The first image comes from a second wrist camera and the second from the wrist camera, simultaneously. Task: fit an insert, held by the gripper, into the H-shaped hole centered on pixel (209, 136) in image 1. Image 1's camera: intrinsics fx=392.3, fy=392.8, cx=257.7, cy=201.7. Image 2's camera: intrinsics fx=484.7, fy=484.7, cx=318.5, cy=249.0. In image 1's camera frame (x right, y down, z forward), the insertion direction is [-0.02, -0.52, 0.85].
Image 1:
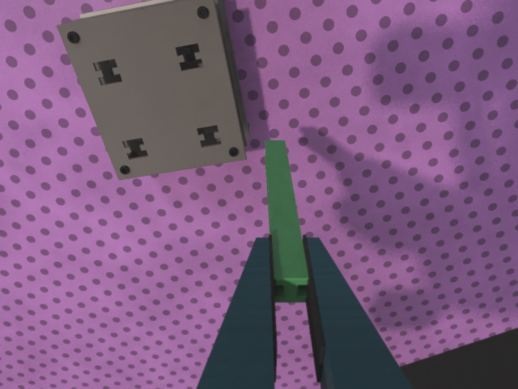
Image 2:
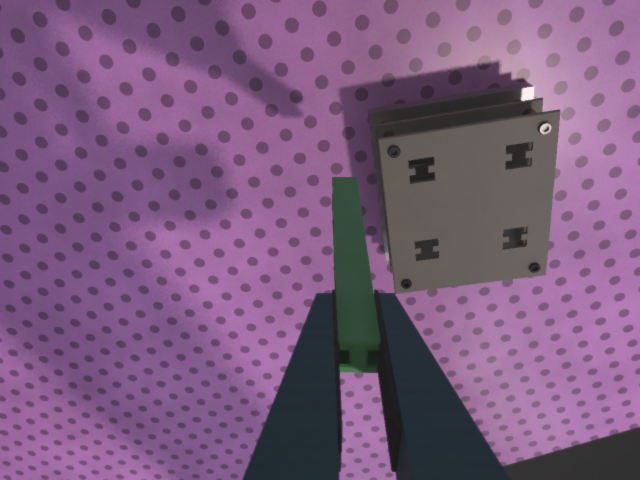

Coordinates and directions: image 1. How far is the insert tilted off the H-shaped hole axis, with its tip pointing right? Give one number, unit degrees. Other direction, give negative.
0
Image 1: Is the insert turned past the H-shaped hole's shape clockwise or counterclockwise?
clockwise
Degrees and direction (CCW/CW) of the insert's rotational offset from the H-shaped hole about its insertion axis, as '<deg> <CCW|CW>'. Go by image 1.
10 CW
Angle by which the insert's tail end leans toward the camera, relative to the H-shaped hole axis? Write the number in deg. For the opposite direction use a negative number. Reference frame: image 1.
-1
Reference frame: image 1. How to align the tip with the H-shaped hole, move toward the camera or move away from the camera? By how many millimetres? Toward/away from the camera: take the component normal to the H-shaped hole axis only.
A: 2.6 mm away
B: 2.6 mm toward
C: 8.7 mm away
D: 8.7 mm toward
A
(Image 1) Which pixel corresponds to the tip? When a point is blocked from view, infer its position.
(274, 149)
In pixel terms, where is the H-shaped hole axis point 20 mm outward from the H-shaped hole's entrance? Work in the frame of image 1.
(205, 153)
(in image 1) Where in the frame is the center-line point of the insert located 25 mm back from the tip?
(277, 175)
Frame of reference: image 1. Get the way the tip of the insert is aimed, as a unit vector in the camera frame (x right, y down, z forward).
[-0.01, -0.53, 0.85]
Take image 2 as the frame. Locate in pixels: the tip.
(344, 187)
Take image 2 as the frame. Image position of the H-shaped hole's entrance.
(421, 170)
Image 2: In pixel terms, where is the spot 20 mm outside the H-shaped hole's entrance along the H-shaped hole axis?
(431, 192)
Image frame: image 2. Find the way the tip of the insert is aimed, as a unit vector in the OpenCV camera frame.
[0.01, -0.51, 0.86]
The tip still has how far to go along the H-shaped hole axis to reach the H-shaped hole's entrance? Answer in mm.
16.0 mm
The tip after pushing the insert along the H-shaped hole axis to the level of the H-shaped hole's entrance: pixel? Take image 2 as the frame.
(343, 170)
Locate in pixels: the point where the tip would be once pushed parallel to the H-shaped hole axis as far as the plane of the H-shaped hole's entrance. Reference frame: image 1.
(273, 135)
